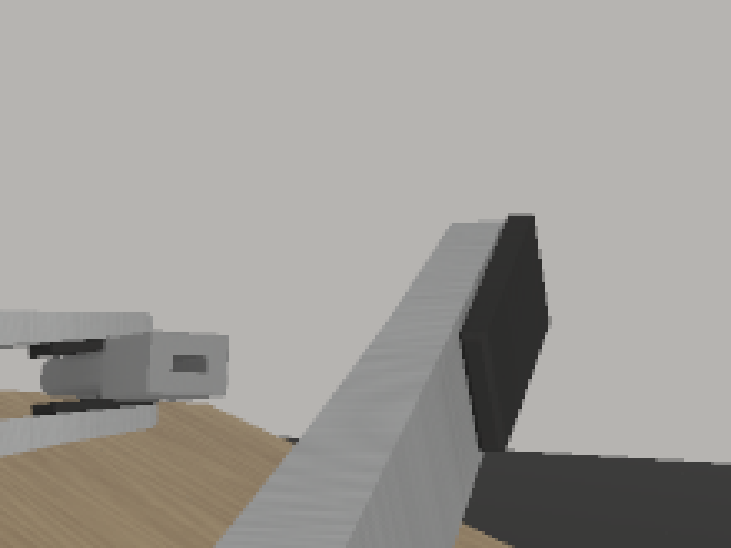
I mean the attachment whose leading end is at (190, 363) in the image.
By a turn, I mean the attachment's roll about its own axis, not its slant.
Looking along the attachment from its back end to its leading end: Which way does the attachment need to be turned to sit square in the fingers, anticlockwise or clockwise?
clockwise
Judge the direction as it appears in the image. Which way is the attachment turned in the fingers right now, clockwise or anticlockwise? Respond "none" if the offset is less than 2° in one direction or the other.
clockwise
